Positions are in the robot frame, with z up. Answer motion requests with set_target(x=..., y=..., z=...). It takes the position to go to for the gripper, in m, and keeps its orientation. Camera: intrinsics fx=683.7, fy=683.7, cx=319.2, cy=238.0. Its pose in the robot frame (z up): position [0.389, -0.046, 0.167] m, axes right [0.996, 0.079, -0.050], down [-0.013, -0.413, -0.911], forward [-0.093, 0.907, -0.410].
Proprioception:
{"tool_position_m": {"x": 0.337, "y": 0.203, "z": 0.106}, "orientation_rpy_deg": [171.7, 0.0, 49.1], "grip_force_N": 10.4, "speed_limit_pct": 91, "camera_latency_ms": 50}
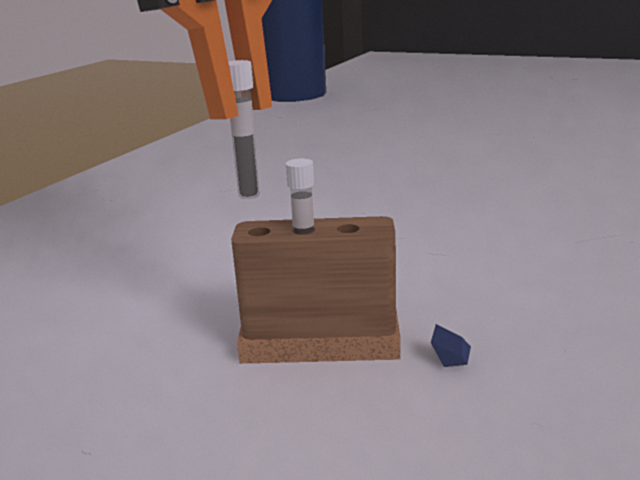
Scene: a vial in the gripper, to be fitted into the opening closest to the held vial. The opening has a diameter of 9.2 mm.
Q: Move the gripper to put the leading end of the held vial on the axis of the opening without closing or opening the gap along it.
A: set_target(x=0.339, y=0.207, z=0.106)

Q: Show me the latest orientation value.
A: [171.7, 0.0, 49.1]
